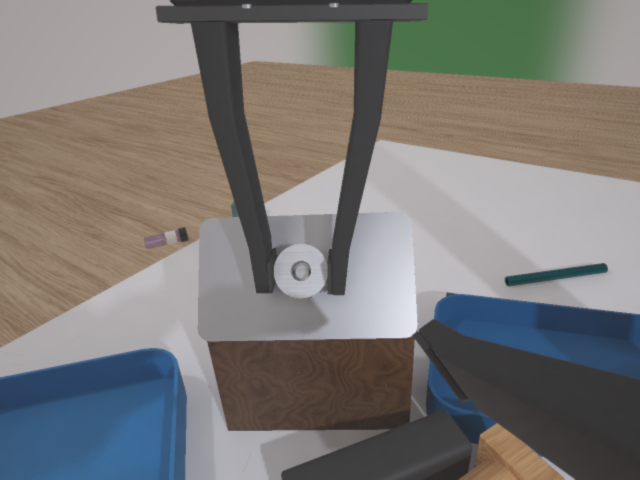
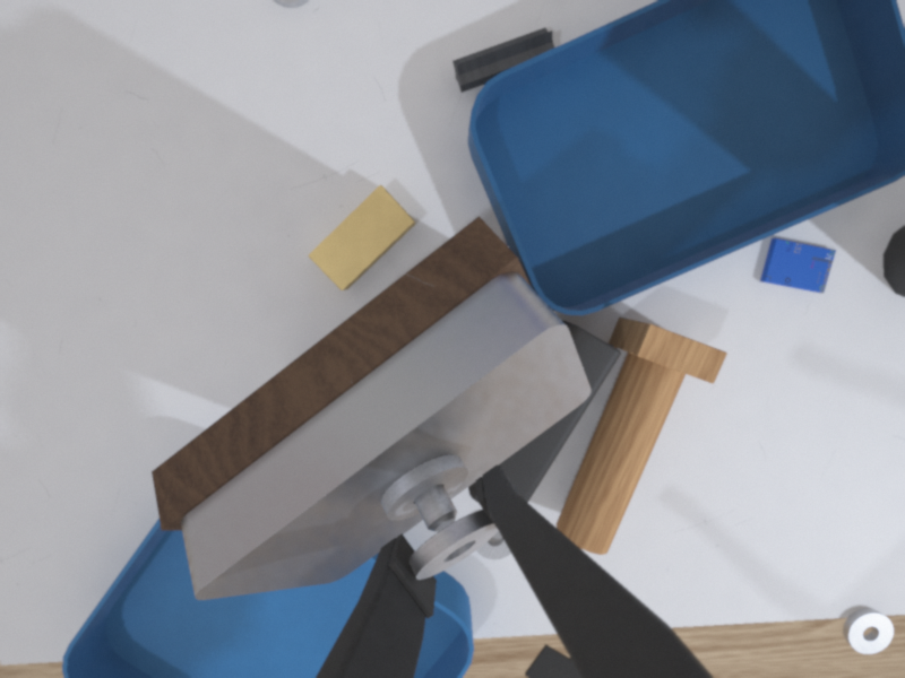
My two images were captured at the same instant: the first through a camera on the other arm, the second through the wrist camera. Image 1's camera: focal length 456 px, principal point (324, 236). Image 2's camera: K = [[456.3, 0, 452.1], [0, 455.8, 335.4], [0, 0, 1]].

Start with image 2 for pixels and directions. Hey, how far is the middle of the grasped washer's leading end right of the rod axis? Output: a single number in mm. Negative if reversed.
+0.2
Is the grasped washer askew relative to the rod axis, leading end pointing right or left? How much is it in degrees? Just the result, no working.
0 degrees
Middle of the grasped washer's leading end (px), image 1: (301, 271)
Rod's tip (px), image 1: (302, 272)
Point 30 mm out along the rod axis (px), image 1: (295, 267)
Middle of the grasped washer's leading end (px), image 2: (451, 535)
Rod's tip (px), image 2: (445, 525)
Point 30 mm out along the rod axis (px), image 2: (500, 630)
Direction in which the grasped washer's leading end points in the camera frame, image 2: [-0.49, -0.70, 0.52]
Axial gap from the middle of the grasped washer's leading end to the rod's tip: 3.6 mm
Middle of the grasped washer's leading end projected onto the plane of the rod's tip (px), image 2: (445, 524)
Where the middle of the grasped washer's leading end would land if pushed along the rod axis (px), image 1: (302, 272)
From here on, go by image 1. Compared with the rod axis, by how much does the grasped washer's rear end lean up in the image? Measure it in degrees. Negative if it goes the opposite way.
0
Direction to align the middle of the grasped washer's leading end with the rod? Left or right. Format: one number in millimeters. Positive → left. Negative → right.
+0.2
